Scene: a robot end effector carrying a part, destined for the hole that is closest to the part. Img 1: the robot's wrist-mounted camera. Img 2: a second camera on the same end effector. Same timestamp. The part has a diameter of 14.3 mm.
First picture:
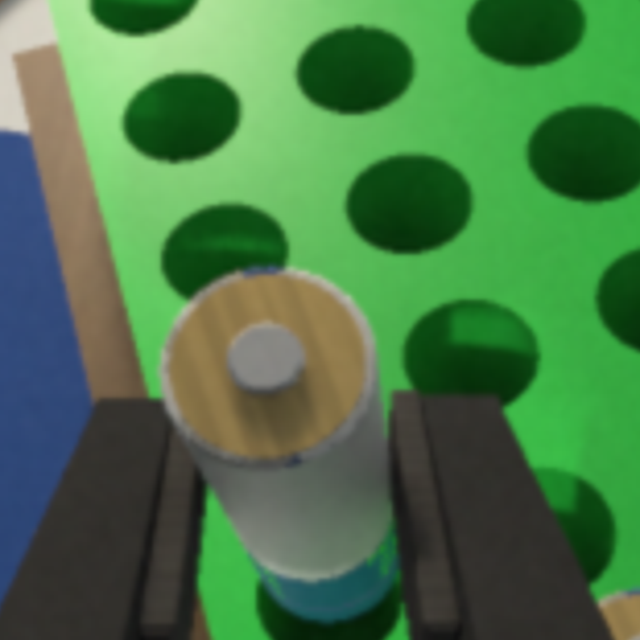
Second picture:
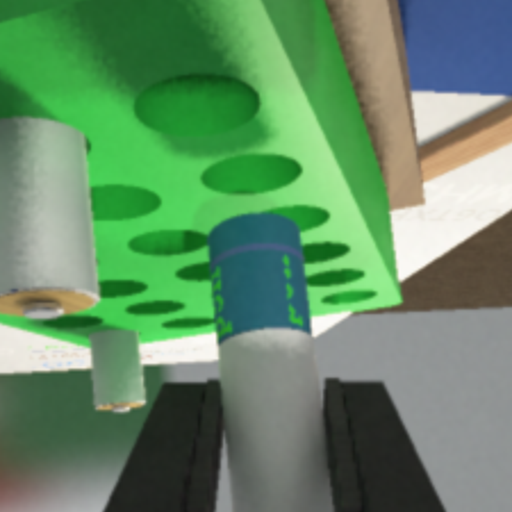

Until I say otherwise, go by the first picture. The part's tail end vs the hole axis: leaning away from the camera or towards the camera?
Towards

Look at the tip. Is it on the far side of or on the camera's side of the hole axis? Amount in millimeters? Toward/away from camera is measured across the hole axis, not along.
0.8 mm to the far side
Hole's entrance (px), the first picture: (329, 594)
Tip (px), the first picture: (328, 551)
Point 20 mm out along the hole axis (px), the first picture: (311, 512)
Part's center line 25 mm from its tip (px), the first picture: (304, 477)
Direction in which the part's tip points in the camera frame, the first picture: [0.07, 0.32, 0.95]
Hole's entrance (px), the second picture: (251, 175)
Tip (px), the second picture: (253, 234)
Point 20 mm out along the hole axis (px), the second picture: (265, 303)
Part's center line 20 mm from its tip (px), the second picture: (267, 357)
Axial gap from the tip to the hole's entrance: 9.0 mm
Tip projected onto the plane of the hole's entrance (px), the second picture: (247, 178)
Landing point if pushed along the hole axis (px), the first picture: (336, 585)

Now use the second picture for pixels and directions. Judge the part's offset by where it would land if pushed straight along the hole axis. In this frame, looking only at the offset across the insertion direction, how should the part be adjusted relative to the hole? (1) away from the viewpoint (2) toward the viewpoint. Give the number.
2
